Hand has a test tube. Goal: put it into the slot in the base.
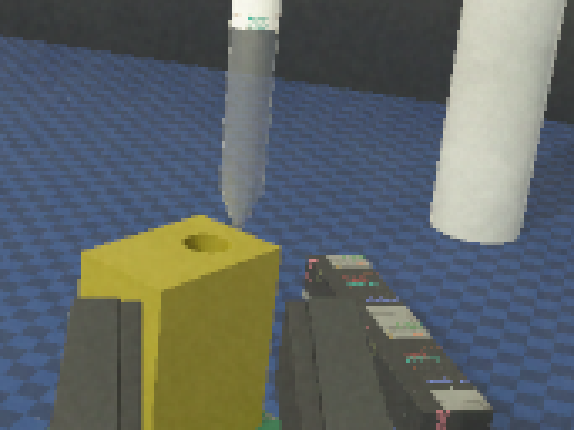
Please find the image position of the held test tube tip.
(238, 224)

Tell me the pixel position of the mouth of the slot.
(206, 243)

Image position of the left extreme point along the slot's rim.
(182, 241)

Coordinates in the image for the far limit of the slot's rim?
(208, 234)

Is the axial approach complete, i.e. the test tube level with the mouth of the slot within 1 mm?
No

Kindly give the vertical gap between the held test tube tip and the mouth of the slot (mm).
6.4 mm

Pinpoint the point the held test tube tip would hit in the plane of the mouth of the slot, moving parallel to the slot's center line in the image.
(235, 252)
